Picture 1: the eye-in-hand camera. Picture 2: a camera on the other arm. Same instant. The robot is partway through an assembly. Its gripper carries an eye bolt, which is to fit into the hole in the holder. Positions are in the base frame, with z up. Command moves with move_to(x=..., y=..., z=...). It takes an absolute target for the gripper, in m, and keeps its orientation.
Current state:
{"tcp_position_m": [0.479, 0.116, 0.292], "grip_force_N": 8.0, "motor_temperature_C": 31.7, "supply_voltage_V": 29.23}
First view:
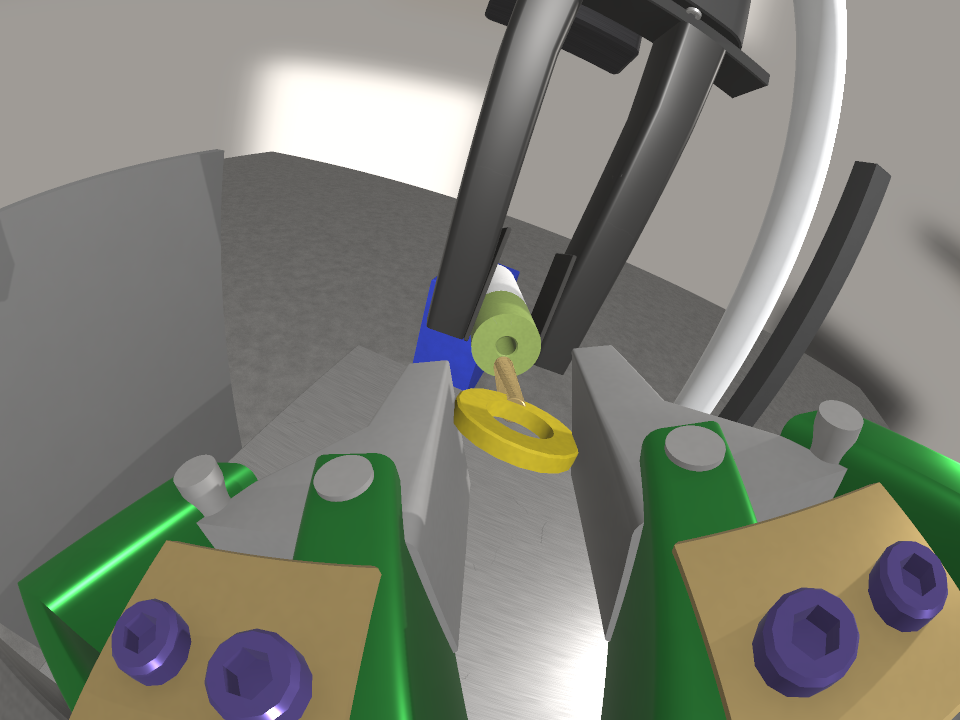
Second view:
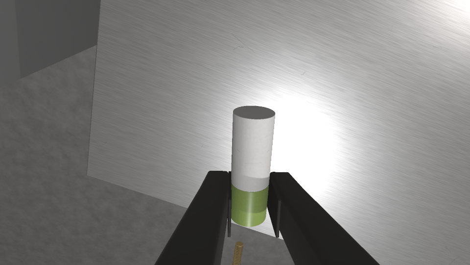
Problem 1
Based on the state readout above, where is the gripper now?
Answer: [0.479, 0.116, 0.292]

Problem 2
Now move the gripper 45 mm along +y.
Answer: move_to(x=0.479, y=0.161, z=0.292)
